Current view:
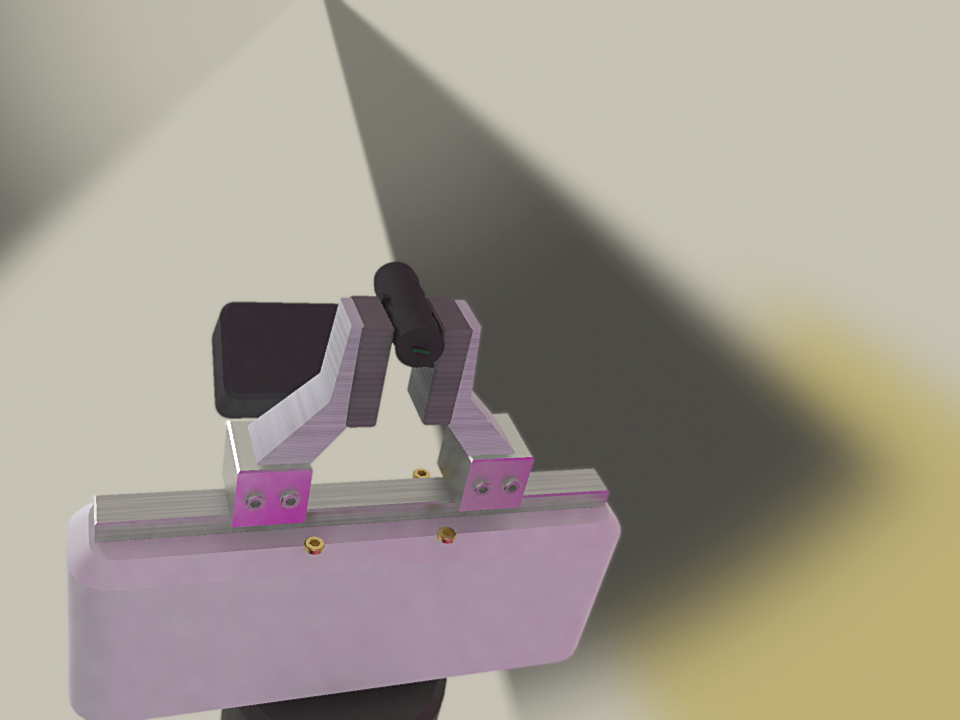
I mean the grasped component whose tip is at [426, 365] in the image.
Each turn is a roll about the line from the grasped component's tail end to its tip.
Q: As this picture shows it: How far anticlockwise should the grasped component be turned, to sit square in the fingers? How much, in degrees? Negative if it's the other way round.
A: +9
